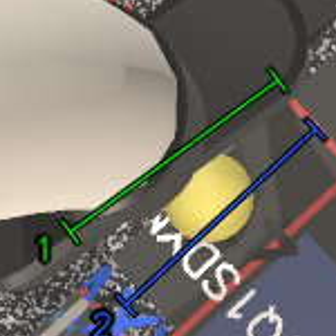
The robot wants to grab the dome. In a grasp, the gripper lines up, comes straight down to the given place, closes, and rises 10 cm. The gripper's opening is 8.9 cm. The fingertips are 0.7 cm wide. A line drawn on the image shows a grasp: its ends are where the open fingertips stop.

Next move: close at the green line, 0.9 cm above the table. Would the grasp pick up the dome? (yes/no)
no
